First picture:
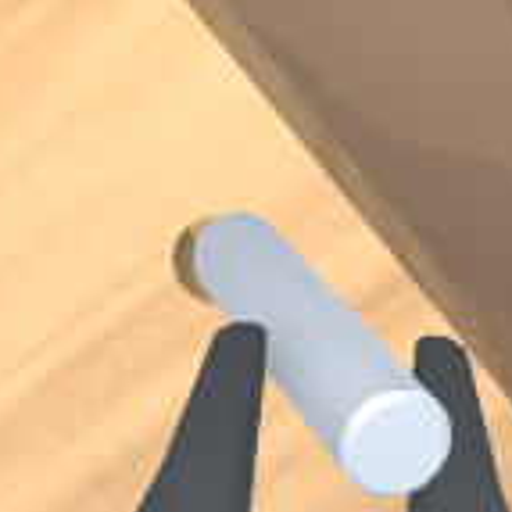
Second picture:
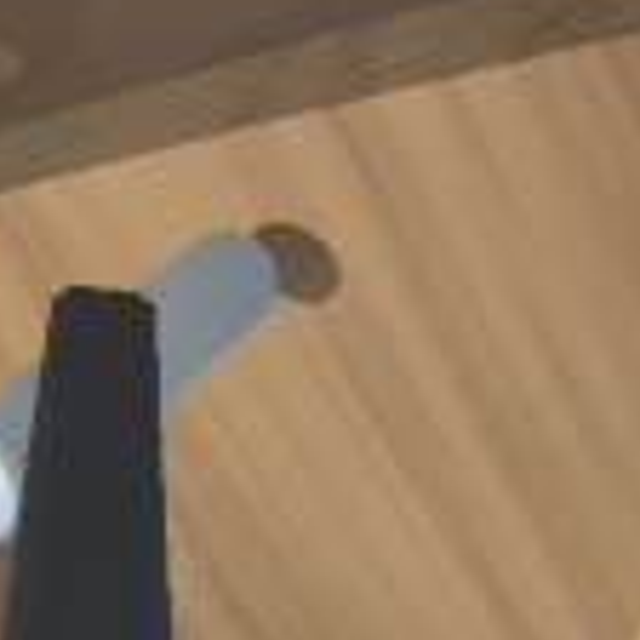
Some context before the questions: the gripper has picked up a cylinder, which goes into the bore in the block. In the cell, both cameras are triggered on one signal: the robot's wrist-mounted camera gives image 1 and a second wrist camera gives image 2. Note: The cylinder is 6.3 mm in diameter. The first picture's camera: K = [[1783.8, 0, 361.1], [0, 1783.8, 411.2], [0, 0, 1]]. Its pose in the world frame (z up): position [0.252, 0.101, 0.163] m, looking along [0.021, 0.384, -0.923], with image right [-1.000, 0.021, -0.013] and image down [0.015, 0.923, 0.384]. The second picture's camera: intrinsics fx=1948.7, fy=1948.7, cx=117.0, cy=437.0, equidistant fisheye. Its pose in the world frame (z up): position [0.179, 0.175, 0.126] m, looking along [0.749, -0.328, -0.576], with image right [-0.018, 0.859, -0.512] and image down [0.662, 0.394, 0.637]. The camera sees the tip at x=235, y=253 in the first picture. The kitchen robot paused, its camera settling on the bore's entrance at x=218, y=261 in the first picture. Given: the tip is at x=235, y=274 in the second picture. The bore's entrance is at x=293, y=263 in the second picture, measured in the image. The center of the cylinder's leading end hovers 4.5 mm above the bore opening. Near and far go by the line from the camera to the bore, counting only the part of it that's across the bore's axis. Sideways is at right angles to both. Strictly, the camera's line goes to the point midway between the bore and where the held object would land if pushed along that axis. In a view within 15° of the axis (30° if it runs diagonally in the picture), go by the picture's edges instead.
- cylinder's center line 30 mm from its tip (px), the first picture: x=381, y=427
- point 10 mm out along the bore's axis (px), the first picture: x=205, y=307
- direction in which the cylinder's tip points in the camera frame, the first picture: [-0.32, -0.39, 0.86]
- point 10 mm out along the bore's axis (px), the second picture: x=219, y=358
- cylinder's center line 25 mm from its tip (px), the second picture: x=43, y=430
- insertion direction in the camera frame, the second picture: [0.51, -0.64, 0.58]
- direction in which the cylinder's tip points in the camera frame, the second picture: [0.45, -0.39, 0.80]
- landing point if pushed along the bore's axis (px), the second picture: x=268, y=233
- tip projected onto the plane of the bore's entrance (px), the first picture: x=240, y=234

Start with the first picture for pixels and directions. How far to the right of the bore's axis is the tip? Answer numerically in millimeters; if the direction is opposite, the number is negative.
1.0

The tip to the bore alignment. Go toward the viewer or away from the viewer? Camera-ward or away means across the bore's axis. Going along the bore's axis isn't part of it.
away

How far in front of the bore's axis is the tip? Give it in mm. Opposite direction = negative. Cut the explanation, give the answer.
2.4

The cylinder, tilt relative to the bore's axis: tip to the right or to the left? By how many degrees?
left, 19°

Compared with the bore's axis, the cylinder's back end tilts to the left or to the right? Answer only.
right
